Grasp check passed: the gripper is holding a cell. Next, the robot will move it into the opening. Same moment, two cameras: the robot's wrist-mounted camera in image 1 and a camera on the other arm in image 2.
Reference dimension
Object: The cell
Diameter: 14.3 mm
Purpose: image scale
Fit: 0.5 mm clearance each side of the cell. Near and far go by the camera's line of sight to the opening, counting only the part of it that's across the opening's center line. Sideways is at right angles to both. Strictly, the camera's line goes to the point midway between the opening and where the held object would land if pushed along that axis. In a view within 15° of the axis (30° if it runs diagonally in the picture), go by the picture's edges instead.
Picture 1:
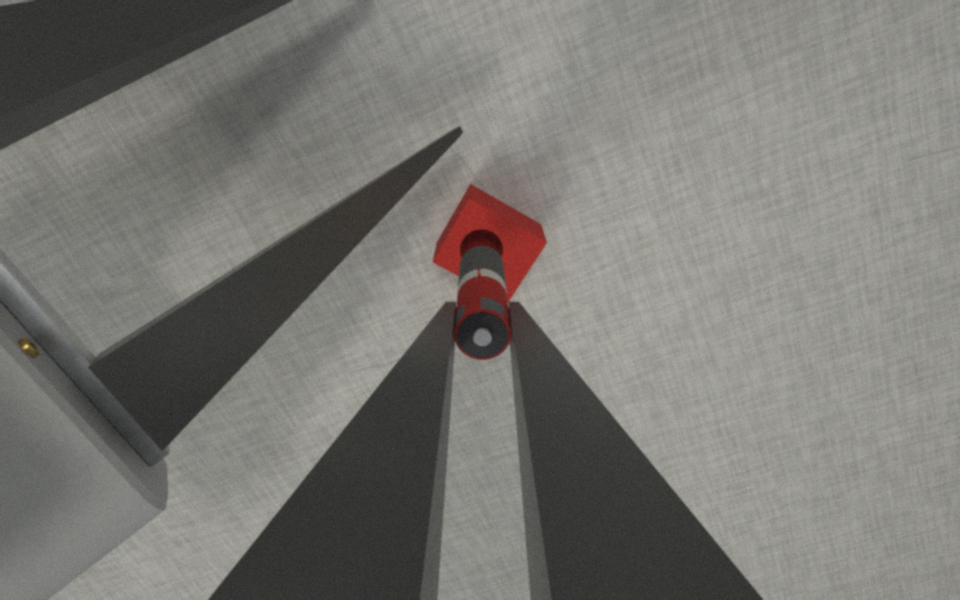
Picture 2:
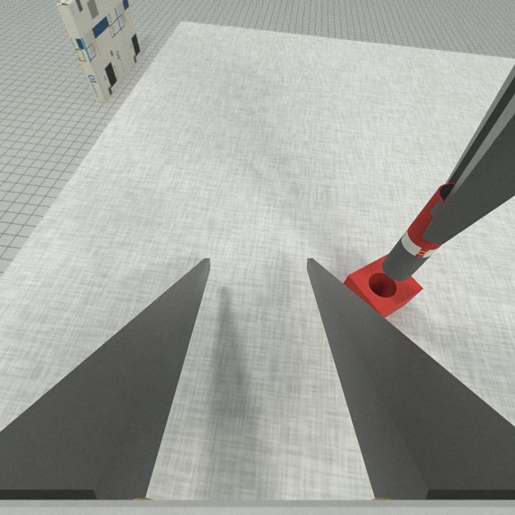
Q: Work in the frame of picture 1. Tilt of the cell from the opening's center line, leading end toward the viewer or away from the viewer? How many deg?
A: 0 degrees
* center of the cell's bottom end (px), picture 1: [481, 266]
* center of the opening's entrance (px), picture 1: [481, 250]
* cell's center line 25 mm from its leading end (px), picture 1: [481, 296]
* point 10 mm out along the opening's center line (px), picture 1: [481, 259]
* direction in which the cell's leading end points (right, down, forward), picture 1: [0.00, -0.40, 0.92]
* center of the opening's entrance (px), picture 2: [382, 284]
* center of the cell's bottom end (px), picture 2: [396, 269]
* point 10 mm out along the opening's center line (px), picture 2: [390, 275]
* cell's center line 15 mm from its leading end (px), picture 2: [410, 252]
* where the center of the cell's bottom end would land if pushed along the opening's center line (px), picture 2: [382, 284]
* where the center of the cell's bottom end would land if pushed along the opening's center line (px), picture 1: [481, 250]
